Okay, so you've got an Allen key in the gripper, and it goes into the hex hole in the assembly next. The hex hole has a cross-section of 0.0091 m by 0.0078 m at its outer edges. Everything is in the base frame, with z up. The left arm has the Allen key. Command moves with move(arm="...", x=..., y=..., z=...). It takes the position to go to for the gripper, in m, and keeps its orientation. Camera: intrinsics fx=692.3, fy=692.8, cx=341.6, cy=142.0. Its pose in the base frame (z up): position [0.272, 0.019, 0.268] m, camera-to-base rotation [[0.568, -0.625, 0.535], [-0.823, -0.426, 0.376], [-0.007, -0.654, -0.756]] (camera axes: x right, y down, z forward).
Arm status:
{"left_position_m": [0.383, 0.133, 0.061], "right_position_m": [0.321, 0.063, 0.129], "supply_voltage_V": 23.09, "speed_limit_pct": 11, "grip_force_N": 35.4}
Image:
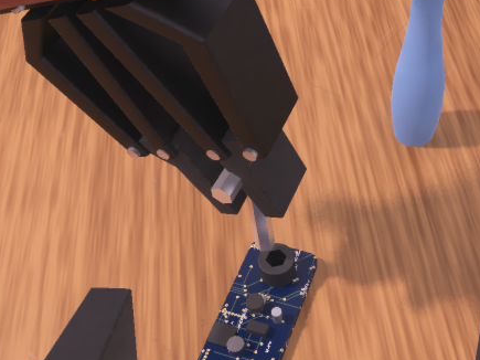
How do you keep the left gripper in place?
move(arm="left", x=0.383, y=0.133, z=0.061)
